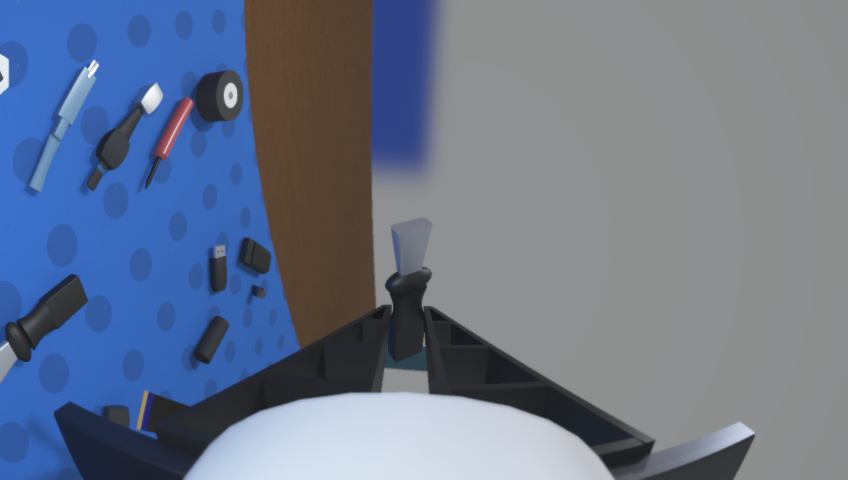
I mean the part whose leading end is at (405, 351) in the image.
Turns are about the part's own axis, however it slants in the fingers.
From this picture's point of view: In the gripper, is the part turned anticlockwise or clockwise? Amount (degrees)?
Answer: Anticlockwise, 30 degrees
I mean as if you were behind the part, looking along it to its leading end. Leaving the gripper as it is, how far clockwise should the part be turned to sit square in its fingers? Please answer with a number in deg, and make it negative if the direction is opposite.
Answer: 30
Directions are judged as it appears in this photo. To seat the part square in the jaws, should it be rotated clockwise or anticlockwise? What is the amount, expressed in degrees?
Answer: Clockwise, 30 degrees
